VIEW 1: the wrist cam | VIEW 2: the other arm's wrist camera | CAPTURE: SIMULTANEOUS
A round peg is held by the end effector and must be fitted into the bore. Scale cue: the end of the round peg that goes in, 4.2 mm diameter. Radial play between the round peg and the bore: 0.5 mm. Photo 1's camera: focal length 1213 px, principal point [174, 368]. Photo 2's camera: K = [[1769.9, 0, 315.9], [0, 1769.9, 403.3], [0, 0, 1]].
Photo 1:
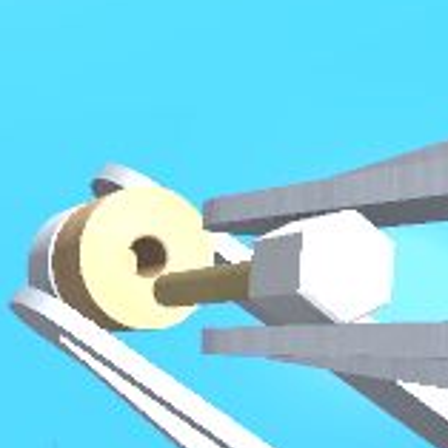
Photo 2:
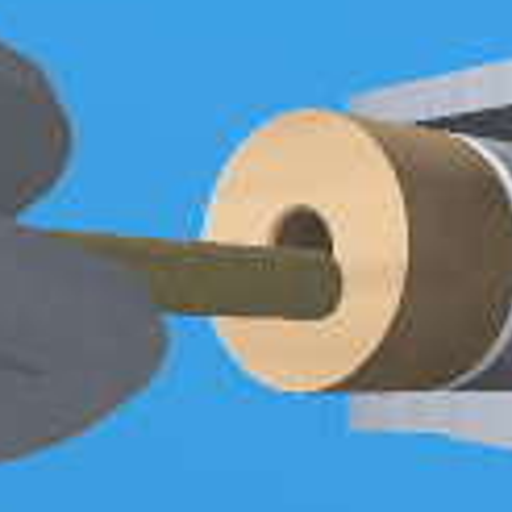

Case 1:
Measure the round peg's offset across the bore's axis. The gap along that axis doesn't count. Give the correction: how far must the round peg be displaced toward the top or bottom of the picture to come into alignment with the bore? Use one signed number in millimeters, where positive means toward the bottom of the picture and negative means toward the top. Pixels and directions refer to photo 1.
-4.4 mm
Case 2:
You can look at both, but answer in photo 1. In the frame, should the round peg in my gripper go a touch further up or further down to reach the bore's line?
up
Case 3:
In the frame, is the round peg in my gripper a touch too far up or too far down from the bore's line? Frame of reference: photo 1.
down
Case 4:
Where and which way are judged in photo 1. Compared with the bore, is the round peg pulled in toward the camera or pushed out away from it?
Pushed out
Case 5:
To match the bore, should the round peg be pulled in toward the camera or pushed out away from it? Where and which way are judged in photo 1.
Pulled in
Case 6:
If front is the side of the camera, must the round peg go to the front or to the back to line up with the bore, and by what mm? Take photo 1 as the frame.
To the front, 0.8 mm.
